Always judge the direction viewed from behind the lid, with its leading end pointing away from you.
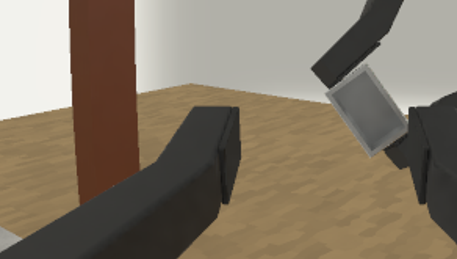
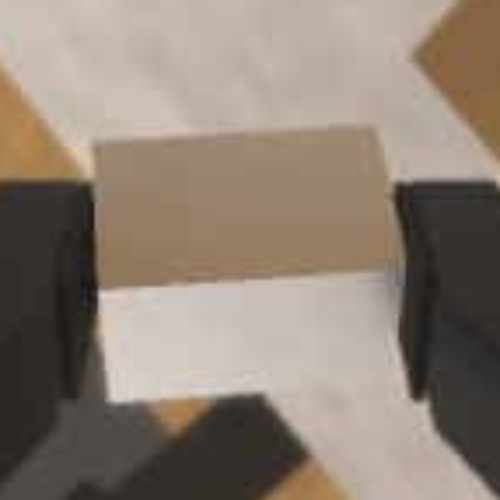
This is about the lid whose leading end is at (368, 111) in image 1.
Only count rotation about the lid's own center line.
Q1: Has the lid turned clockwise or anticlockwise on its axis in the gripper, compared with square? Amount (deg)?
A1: anticlockwise, 6°

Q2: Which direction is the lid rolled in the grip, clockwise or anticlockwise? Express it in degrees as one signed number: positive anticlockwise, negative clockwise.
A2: 6
